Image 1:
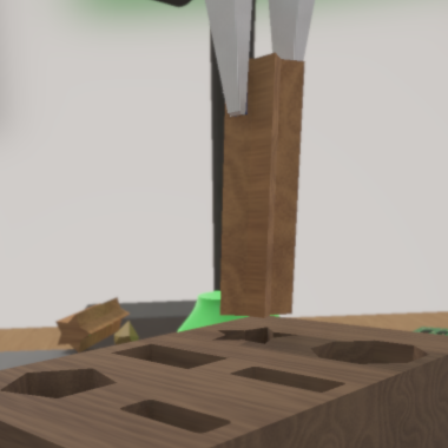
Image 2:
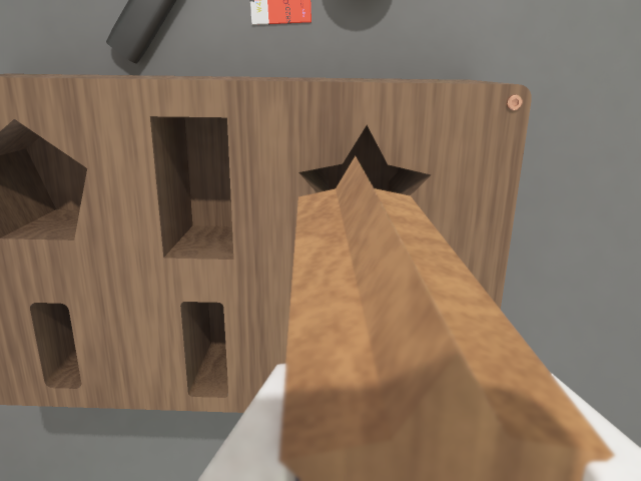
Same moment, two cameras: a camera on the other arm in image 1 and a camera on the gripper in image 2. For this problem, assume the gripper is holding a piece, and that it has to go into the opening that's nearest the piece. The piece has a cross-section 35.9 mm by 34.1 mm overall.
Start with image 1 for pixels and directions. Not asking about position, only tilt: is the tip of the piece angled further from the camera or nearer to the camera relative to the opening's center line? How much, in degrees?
2° nearer
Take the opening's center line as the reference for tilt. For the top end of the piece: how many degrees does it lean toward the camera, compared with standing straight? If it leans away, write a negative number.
-2°
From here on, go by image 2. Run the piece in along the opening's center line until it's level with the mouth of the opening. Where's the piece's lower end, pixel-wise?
(352, 204)
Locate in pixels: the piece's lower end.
(354, 214)
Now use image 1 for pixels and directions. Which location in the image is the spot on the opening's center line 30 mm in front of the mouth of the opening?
(251, 274)
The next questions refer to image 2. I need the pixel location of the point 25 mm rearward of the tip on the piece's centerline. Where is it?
(362, 239)
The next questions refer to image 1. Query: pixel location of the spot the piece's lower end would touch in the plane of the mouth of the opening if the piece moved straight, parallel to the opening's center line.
(252, 336)
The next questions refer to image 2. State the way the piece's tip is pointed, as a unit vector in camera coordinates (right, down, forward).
[-0.02, -0.33, 0.94]
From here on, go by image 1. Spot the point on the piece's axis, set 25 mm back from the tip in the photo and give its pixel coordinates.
(254, 261)
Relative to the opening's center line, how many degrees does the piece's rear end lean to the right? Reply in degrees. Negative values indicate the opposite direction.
2
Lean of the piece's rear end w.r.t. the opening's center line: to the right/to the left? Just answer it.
right
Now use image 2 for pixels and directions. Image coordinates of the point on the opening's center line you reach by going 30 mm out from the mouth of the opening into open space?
(369, 219)
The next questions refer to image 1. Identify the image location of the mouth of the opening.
(251, 334)
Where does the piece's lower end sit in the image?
(252, 313)
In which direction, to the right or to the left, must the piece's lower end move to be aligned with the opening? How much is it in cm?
0.06 cm left
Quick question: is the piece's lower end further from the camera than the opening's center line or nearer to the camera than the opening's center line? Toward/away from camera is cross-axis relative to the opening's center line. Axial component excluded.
nearer
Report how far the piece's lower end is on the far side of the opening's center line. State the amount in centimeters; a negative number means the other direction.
-0.51
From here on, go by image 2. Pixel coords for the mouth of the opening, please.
(363, 194)
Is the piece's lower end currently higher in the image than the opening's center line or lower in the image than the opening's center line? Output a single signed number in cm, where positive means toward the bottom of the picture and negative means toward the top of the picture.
0.36
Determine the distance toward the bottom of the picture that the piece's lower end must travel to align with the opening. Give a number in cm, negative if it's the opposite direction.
-0.36
